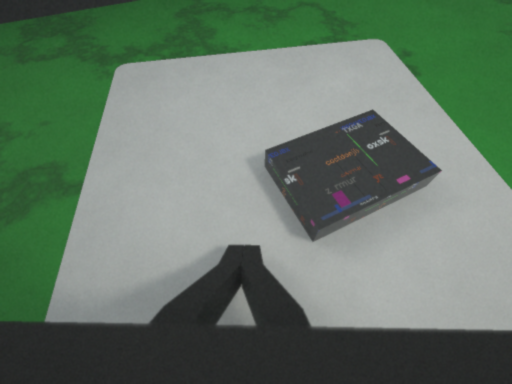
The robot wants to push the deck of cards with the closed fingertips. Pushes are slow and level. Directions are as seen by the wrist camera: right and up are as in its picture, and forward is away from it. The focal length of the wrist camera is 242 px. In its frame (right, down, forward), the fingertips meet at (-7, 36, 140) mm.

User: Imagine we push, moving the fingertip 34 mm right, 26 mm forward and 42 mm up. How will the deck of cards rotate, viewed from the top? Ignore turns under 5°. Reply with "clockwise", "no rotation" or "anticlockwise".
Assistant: clockwise
